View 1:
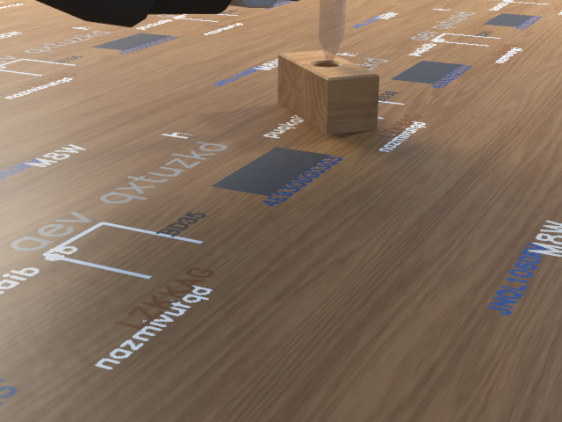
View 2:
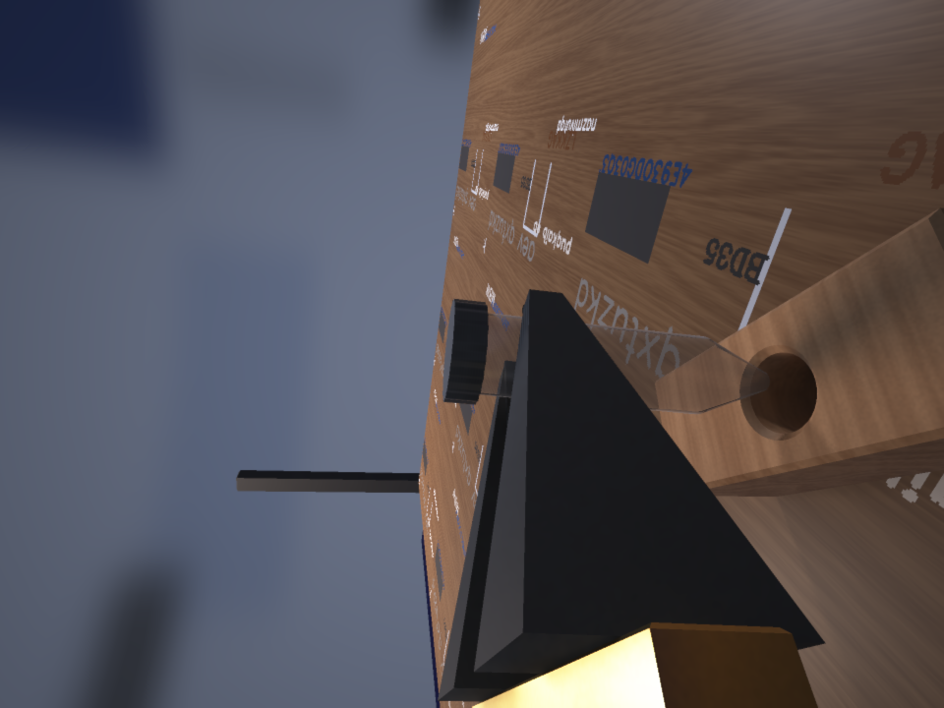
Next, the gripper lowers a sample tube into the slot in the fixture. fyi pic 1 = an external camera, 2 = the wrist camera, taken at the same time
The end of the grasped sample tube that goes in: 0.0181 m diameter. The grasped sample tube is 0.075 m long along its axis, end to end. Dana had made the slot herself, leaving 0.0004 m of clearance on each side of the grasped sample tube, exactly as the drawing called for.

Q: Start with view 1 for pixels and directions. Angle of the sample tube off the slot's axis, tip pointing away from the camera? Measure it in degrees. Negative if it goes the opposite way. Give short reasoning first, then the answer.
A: If it were straight, the sample tube would be seen about 78° from end-on
It's seen about 84° from end-on
Its back end leans 84 - 78 = 6° further from the camera, so its tip points nearer to the camera
=> -6

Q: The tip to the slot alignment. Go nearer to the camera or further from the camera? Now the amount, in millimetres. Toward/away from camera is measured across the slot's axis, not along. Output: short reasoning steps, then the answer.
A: View 1: tip at x=329, y=60, slot at x=326, y=63
View 2: tip at x=762, y=381, slot at x=775, y=392
Let g be the gap along the axis, d the offset away from view 1's camera, and s the offset to the right in view 1
s ≈ 2.2 mm
In view 1 it looks 2.1 mm out along the axis: 0.98 g + 0.21 d = 2.1
In view 2 it looks 2.5 mm out along the axis: 0.72 g + 0.69 d - 0.04 s = 2.5
Solving: g = 1.7 mm, d = 2.0 mm
=> 2.0 mm nearer
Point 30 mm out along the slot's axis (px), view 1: x=327, y=19
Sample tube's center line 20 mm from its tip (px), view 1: x=331, y=31
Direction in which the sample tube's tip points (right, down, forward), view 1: [-0.04, 0.96, 0.26]
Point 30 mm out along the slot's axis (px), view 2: x=659, y=385
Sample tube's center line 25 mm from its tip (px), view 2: x=662, y=371
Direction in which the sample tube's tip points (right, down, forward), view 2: [0.99, 0.10, 0.11]
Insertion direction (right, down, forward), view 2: [0.98, 0.07, 0.21]
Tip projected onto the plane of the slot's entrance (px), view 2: x=769, y=382
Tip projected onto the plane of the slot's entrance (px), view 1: x=329, y=63

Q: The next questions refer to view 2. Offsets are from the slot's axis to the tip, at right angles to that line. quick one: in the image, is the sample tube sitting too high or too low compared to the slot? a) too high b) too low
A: a

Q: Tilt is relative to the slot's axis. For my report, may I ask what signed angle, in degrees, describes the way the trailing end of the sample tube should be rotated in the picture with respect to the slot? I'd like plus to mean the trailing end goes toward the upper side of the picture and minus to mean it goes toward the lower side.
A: -2°
